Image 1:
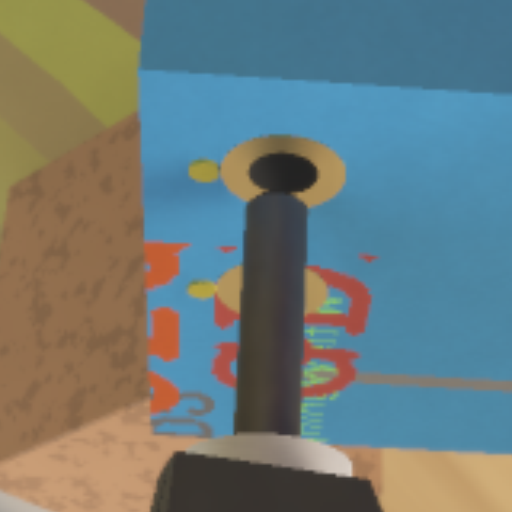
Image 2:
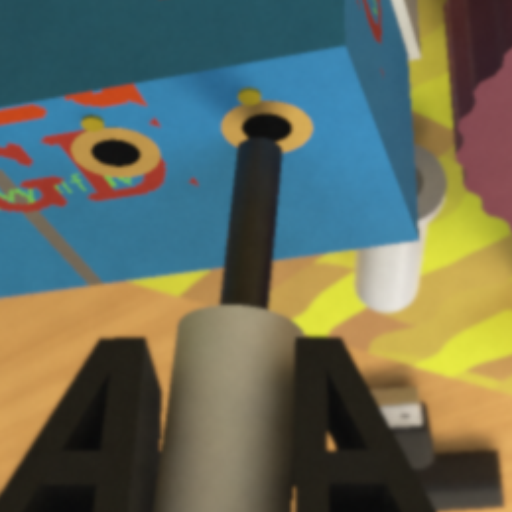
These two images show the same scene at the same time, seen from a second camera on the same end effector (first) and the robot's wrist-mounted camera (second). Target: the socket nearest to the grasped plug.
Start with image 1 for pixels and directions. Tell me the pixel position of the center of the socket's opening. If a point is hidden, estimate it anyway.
x=283, y=173
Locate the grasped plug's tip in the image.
x=277, y=201
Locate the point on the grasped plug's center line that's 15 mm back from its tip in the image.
x=267, y=419
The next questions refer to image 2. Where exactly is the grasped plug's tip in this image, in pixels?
x=260, y=144
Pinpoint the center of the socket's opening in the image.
x=267, y=127
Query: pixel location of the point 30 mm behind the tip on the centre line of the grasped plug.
x=226, y=479
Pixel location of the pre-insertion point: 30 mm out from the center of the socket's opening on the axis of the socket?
x=261, y=453
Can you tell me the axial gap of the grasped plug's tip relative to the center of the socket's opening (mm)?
1.9 mm
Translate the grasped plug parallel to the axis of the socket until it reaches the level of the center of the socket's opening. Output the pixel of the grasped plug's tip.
x=261, y=126
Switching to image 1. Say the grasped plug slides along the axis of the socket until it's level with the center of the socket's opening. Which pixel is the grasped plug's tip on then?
x=278, y=177
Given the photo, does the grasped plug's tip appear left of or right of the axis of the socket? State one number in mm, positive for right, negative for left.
-0.3
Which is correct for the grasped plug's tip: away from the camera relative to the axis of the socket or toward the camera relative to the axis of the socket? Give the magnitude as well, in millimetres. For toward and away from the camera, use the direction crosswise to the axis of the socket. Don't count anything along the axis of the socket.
Away, 0.4 mm
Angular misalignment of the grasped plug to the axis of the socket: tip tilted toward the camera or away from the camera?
Toward
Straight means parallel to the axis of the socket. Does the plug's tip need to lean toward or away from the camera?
It needs to lean away from the camera.
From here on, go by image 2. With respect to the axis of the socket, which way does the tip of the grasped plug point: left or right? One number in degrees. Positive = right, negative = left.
4
